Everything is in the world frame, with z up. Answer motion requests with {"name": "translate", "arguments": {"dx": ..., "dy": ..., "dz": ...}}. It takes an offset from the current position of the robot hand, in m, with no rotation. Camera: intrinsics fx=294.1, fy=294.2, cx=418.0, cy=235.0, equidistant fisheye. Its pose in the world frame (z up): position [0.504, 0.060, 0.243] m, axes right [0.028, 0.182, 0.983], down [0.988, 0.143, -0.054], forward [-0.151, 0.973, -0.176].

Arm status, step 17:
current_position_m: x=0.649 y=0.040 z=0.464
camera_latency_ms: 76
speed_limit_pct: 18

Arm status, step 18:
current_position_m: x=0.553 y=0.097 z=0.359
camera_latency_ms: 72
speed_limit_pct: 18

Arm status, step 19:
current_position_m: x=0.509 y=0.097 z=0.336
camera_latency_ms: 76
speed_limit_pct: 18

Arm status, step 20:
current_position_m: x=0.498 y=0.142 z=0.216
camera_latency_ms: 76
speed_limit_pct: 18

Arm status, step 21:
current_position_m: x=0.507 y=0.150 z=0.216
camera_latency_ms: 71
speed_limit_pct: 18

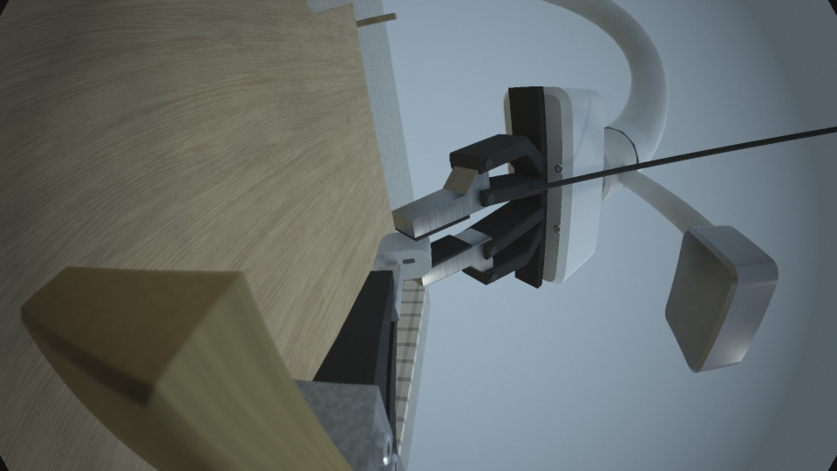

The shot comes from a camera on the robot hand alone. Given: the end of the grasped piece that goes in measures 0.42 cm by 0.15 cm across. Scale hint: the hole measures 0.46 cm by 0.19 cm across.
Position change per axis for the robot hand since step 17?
x=-0.142 y=0.110 z=-0.248

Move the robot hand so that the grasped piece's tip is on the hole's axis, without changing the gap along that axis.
{"name": "translate", "arguments": {"dx": 0.000, "dy": 0.001, "dz": 0.006}}
